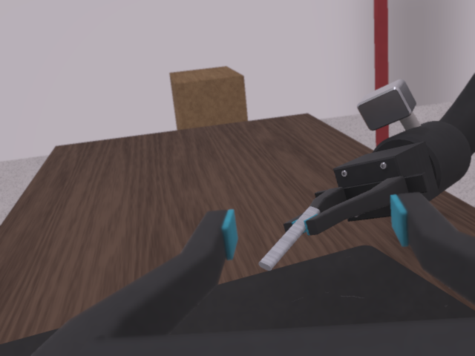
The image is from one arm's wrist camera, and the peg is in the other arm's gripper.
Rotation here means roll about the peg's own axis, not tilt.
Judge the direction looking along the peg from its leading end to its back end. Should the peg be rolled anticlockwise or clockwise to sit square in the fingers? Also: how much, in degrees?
30 degrees anticlockwise
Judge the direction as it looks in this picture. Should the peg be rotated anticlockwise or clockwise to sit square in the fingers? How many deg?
30 degrees anticlockwise
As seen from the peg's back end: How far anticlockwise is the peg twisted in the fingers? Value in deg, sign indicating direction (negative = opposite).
30
